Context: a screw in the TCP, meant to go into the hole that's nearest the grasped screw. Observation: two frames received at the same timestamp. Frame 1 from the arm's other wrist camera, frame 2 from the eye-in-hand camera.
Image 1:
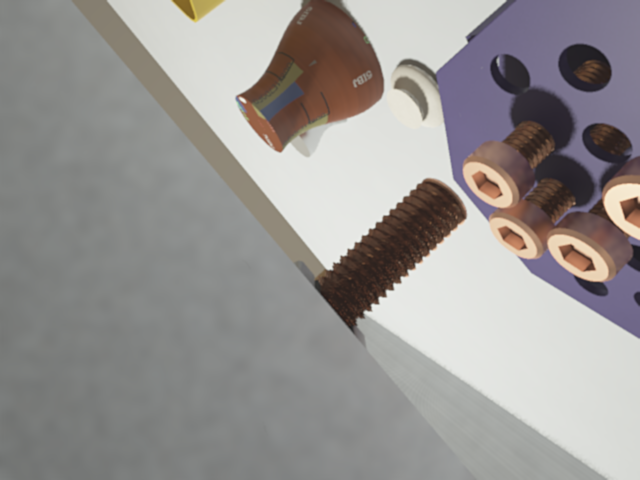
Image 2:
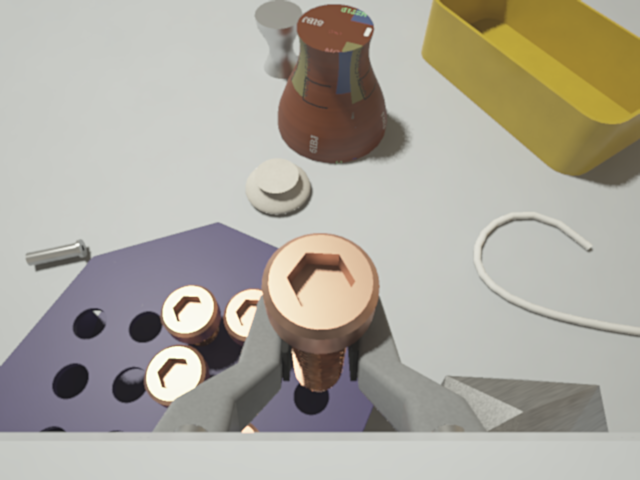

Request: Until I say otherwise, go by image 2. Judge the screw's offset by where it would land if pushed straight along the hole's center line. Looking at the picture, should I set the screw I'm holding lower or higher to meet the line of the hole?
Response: higher
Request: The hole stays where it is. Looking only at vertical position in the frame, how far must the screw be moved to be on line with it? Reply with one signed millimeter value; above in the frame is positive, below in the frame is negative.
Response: +4.1 mm
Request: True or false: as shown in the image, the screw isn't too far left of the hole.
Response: True
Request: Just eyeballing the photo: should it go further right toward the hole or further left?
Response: It should go further left.
